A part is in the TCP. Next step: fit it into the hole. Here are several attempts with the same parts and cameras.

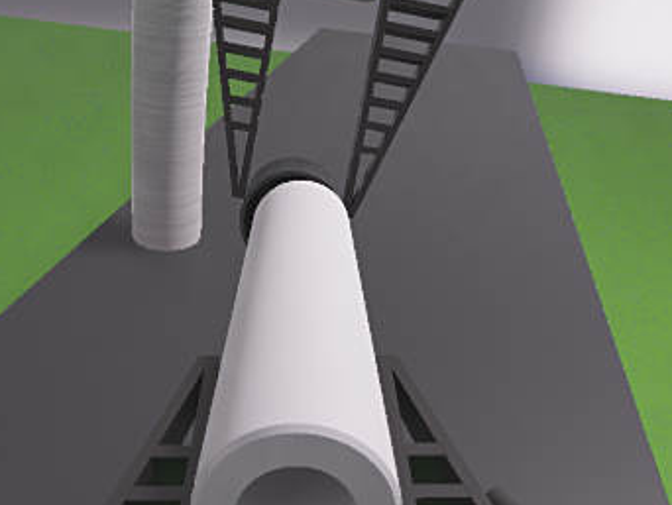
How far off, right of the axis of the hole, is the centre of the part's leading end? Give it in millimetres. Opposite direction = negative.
3
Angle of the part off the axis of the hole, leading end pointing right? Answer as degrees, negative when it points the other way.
1
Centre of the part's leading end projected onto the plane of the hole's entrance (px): (300, 223)

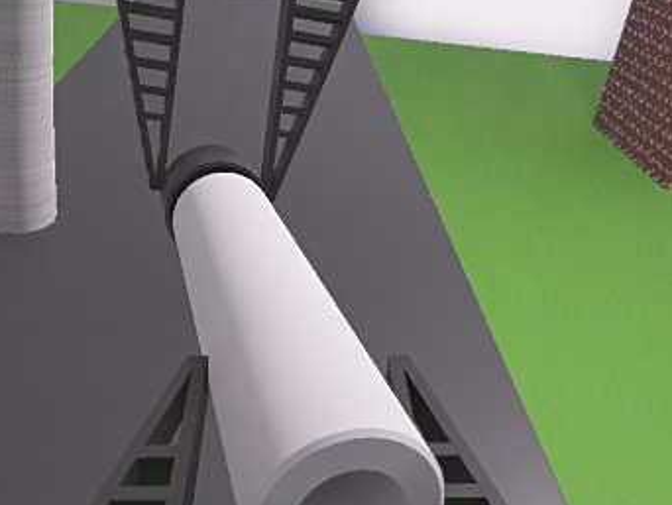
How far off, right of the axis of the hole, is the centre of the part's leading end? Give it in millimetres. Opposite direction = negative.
0
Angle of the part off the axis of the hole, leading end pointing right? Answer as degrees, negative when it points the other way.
0
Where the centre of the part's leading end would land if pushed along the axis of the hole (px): (219, 212)

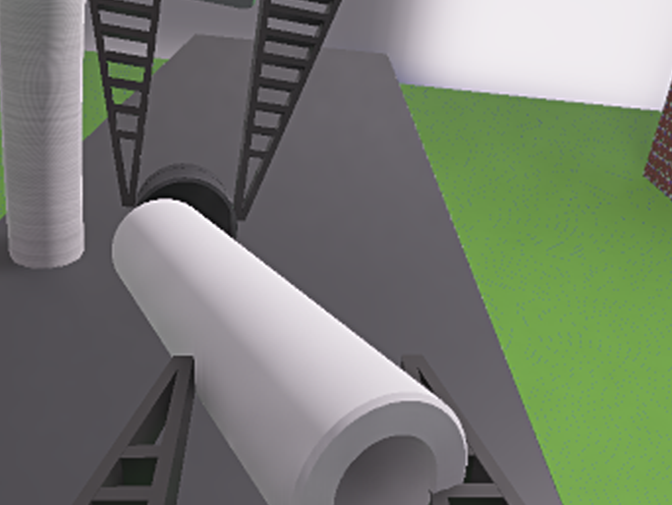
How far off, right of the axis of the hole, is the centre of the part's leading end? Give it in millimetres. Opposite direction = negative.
-7
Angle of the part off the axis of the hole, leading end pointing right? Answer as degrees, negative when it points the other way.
-15
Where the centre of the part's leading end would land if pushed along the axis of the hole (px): (162, 235)

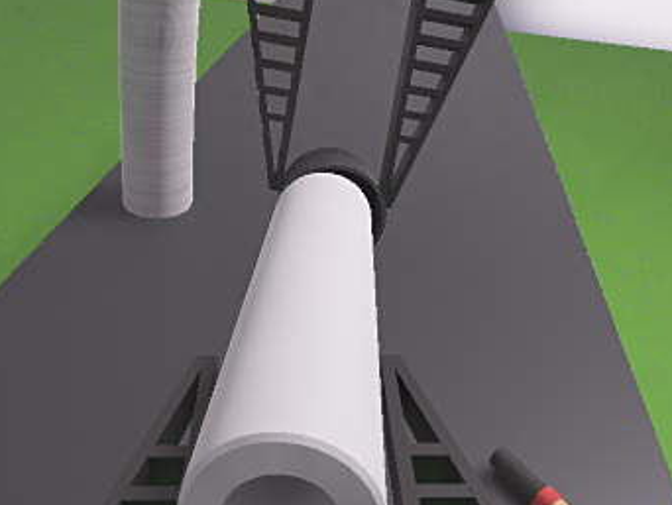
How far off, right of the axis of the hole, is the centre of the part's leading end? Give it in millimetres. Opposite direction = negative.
-4
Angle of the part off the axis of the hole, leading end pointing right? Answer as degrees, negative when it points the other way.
7
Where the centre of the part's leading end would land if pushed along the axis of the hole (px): (322, 216)

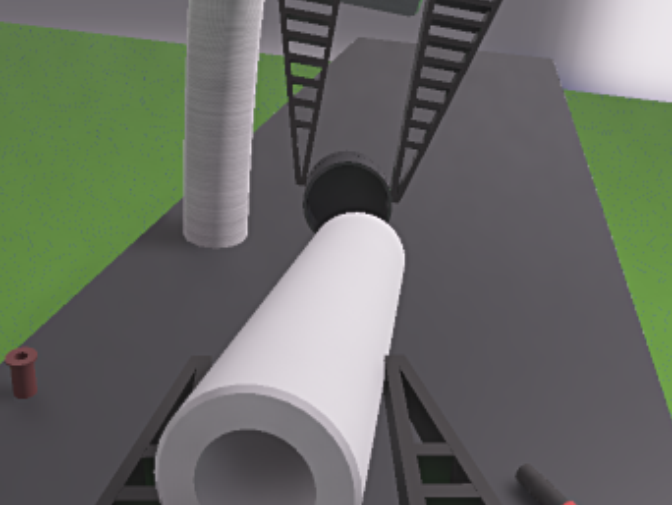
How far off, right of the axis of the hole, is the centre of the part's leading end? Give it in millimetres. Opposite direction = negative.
1
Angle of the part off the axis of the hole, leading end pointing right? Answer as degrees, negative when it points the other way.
8
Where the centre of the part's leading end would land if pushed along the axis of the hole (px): (352, 220)

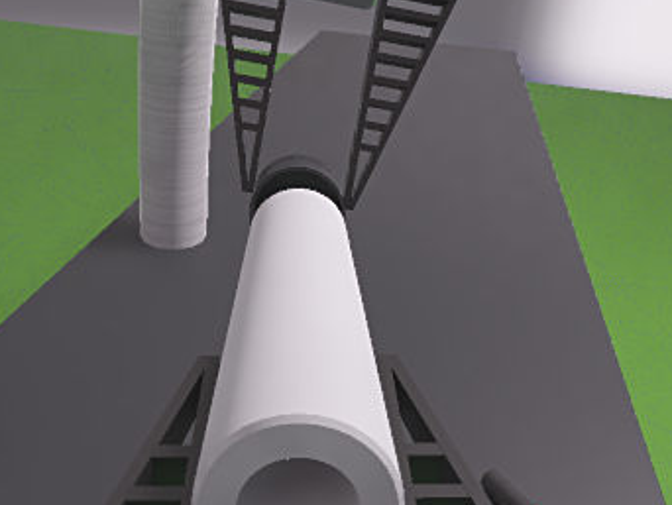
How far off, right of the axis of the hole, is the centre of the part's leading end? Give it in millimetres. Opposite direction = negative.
0
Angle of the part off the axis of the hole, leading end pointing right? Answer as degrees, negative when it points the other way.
0
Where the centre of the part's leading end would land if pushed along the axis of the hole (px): (298, 213)

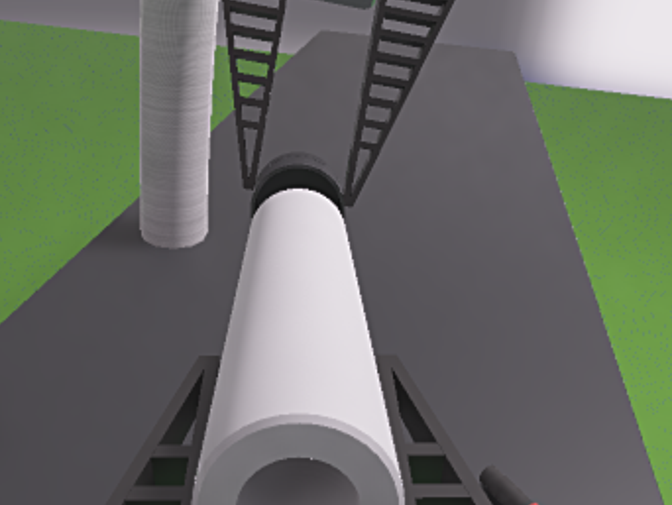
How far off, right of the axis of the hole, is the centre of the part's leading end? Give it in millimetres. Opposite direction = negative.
0
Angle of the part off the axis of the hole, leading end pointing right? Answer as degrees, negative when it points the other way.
0
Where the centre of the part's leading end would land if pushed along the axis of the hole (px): (297, 210)

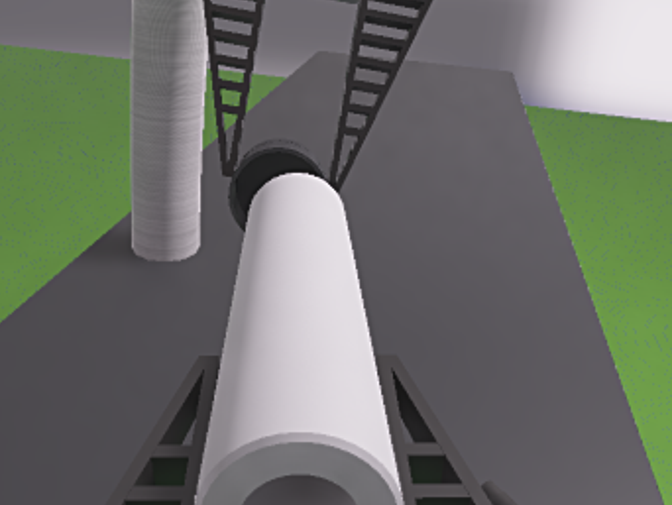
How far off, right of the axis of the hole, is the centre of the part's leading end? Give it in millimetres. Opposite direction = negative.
6
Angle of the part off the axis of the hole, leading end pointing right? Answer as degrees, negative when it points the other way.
0
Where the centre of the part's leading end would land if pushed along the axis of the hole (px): (296, 206)
